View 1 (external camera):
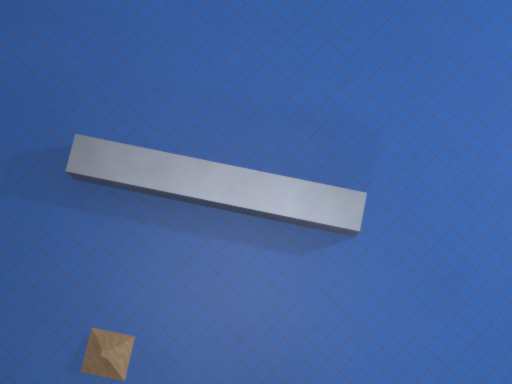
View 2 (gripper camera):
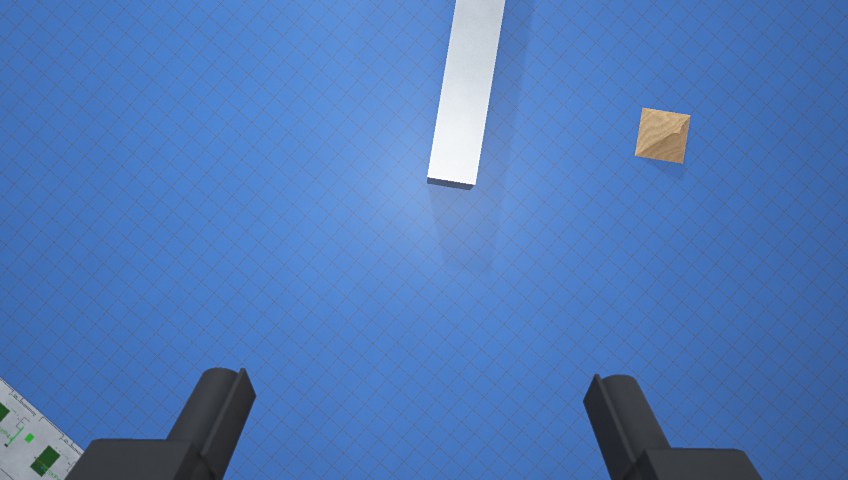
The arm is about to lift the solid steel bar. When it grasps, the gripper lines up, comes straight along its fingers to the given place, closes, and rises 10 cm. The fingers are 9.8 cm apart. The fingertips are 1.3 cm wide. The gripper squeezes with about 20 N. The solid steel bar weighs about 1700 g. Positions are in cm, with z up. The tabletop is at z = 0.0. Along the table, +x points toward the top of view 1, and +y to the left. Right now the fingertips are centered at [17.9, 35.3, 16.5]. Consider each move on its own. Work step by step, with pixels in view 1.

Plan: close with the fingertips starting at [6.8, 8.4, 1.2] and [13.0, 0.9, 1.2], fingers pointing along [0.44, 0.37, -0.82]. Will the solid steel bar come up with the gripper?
Open fingertips: [308, 266] and [399, 189]
Their height above the table: 1.2 cm
Way in: clear.
The fingers overlap it by 1.8 cm from their tips.
They meet a corner or a slope.
That's too steep for friction to hold.
Answer: No

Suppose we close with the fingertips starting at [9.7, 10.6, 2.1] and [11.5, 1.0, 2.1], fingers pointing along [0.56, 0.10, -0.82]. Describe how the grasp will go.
Open fingertips: [280, 227] and [401, 205]
Their height above the table: 2.1 cm
Way in: clear.
The fingers overlap it by 1.5 cm from their tips.
They meet a corner or a slope.
That's too steep for friction to hold.
Answer: It slips out as the fingers close.
